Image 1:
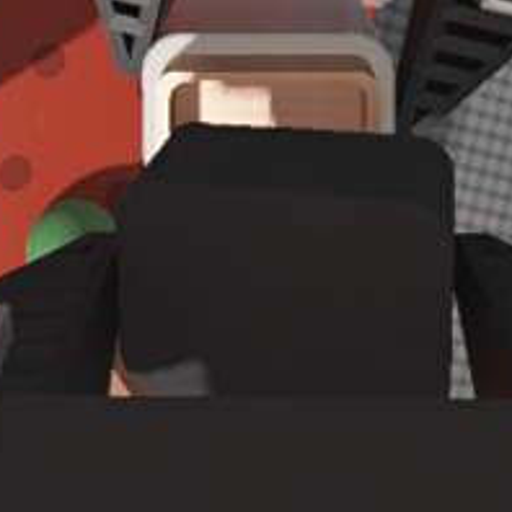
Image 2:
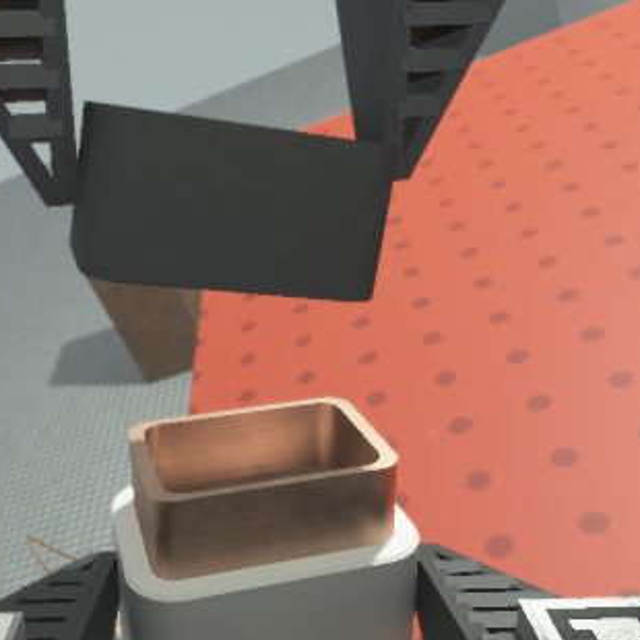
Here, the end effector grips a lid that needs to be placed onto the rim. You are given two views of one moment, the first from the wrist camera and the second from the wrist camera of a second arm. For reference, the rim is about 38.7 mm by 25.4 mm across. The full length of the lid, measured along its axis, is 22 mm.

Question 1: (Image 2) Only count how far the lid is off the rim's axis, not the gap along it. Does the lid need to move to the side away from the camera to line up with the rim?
No
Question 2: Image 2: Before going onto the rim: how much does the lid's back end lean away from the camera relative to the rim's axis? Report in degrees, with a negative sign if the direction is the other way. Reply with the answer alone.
6.1
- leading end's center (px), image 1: (305, 222)
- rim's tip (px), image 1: (267, 144)
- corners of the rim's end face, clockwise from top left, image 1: (154, 72), (381, 71), (380, 216), (156, 215)
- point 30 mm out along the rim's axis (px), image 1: (267, 211)
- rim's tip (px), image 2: (258, 443)
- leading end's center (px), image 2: (215, 271)
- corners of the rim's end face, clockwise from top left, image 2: (125, 424), (342, 395), (406, 464), (149, 505)
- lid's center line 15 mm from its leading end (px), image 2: (229, 170)
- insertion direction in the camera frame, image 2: [0.02, 0.95, 0.31]
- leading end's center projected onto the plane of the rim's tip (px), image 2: (221, 441)
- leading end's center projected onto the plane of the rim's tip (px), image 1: (300, 157)
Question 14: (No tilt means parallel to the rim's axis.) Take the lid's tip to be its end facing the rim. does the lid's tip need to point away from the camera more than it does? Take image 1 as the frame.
yes
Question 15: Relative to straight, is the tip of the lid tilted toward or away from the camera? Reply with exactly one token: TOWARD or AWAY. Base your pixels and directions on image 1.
TOWARD
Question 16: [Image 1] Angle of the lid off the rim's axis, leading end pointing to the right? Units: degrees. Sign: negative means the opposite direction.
10.8
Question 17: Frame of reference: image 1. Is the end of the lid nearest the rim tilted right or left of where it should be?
right
